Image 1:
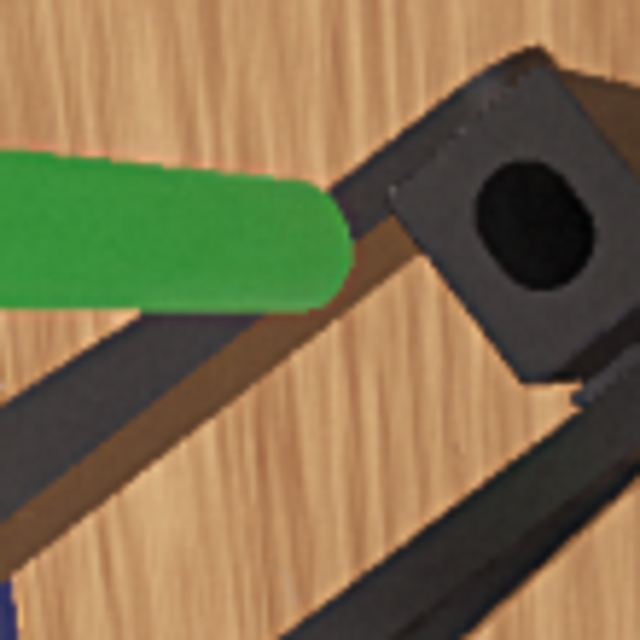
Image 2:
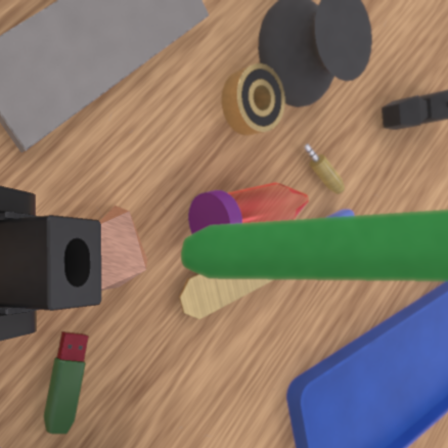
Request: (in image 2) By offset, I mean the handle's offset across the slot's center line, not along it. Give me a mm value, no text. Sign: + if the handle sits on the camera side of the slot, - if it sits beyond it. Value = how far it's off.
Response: 4.7
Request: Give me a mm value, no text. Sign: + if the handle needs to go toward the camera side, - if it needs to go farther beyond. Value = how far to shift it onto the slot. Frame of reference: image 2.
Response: -4.7
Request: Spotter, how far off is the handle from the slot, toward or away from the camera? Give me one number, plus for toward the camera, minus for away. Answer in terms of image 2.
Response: +4.7 mm
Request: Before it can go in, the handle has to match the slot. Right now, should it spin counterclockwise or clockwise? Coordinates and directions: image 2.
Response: counterclockwise
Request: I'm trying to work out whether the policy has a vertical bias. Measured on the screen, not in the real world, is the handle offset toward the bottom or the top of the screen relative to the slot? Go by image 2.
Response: Top
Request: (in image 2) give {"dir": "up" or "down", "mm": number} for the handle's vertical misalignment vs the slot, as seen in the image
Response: {"dir": "up", "mm": 1.5}
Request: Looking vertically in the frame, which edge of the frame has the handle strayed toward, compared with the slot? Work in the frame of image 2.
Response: The top edge
